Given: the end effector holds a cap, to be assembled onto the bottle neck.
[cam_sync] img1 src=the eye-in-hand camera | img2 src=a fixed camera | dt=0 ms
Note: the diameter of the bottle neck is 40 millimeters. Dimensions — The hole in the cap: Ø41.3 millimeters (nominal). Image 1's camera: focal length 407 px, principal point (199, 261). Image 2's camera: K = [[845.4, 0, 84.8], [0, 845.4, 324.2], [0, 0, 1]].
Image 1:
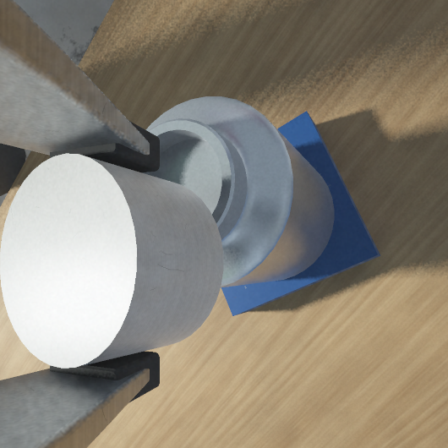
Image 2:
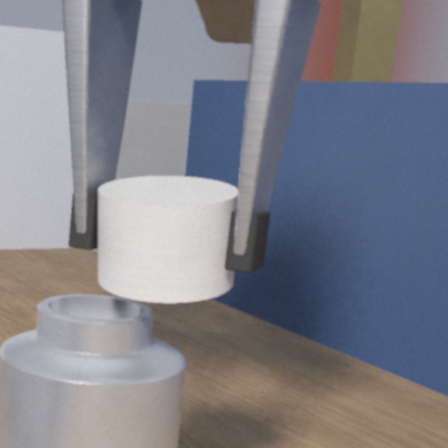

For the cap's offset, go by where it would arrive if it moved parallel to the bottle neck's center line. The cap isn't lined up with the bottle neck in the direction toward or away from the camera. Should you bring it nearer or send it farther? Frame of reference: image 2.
Farther

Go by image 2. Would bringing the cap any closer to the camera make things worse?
Yes

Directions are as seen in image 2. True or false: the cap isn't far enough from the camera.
True

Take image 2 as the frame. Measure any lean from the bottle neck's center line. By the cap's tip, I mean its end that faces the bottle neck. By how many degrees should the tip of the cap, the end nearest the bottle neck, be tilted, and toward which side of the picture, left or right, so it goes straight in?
3.4° to the left

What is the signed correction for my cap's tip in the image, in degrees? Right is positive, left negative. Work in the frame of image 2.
-3.4°

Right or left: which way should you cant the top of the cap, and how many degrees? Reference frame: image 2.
Right, 3.4 degrees

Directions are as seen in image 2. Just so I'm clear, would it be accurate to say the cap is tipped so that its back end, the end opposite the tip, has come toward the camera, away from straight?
Yes

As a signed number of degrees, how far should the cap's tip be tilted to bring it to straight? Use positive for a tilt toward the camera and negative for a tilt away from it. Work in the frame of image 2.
+6.7°

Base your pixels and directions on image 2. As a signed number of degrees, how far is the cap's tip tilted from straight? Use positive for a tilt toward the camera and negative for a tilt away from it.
-6.7°

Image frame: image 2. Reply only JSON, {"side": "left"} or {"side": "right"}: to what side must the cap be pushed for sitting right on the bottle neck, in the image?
{"side": "left"}

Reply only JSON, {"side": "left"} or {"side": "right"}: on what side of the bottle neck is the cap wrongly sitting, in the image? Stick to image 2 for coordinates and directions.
{"side": "right"}

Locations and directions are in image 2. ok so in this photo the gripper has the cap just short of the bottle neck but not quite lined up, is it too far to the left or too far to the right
too far to the right
